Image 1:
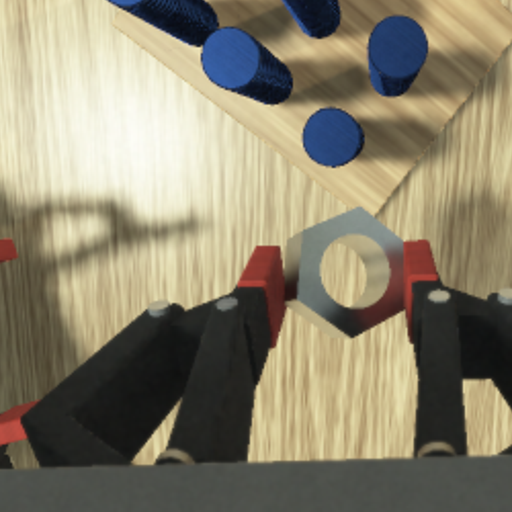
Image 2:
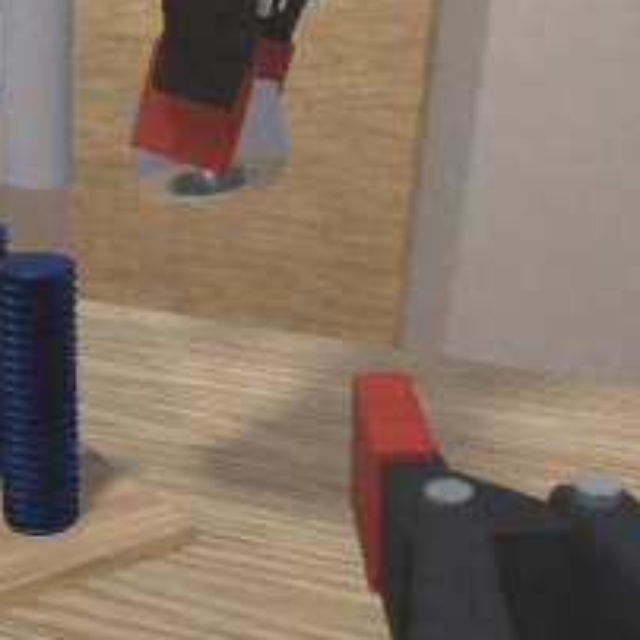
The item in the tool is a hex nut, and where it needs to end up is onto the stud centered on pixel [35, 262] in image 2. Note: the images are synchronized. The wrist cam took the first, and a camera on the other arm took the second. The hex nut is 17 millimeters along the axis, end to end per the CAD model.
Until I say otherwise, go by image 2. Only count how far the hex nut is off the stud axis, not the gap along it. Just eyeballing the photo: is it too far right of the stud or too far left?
It's too far right.
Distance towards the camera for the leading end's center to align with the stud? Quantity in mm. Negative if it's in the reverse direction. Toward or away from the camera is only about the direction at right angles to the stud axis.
-12.0
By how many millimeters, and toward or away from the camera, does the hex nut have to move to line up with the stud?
12.0 mm away from the camera.
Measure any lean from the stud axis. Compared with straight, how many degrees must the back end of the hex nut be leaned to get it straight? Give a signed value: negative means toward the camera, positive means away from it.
-30°
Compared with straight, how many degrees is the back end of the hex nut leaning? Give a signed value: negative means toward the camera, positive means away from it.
+30°
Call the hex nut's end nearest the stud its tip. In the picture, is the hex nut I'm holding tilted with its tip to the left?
No
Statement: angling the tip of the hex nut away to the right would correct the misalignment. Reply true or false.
false
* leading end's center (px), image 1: (335, 276)
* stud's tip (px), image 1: (331, 137)
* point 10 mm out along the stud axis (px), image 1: (328, 137)
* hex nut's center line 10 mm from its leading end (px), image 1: (346, 273)
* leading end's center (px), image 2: (211, 181)
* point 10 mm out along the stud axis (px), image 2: (34, 220)
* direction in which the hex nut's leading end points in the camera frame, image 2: [0.16, 0.98, -0.08]
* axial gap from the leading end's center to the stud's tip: 22.9 mm
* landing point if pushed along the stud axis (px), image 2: (207, 280)
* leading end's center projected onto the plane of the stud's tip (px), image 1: (340, 260)
